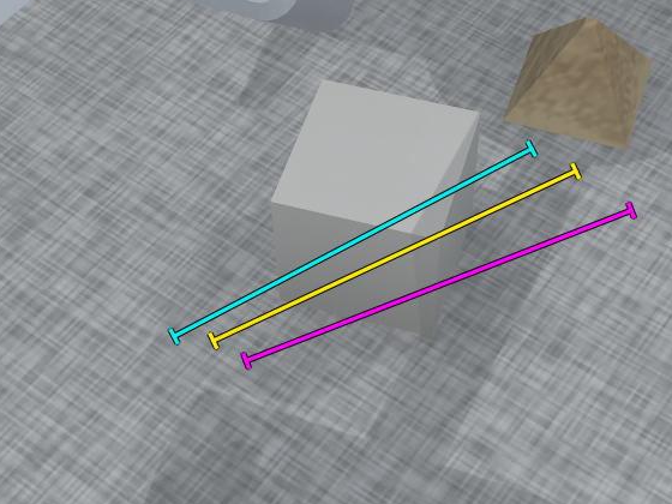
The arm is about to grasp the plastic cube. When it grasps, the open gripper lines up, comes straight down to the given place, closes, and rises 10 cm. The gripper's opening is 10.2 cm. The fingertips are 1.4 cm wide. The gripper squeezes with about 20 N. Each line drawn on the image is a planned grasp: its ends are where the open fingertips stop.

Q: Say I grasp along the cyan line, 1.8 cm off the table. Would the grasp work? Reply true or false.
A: true
